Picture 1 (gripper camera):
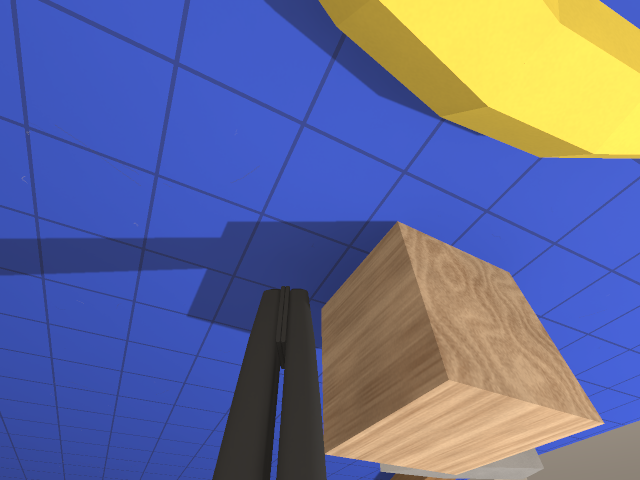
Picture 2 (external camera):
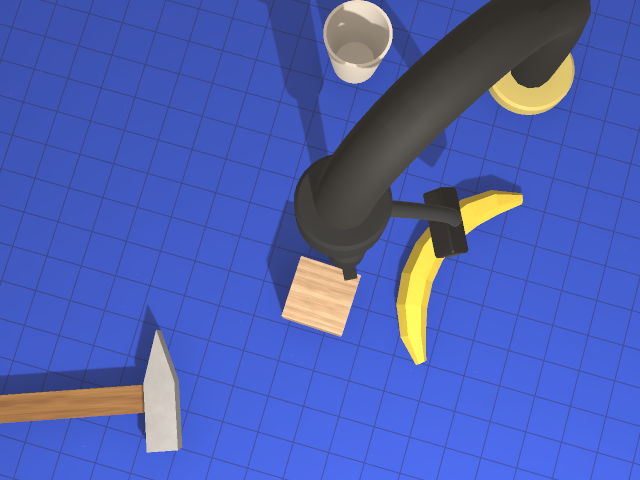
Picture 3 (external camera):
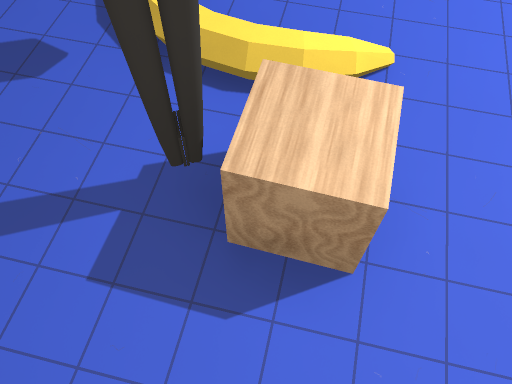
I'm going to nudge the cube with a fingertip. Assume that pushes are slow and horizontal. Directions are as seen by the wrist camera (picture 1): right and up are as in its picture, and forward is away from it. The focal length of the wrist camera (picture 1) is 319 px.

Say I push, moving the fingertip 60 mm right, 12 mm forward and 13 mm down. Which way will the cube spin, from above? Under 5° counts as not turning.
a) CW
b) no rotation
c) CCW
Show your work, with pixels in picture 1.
The push goes from (287, 300) to (445, 328).
In picture 1, it goes mostly right.
The center of mass is at (427, 352). Projected to the push's height, it's at (424, 339).
The push's line passes above the center of mass.
Pushing right, above the center of mass, turns it clockwise.
Answer: a

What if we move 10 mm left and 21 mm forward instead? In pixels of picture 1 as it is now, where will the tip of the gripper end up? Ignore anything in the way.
(267, 291)

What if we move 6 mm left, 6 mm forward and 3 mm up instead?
(273, 288)
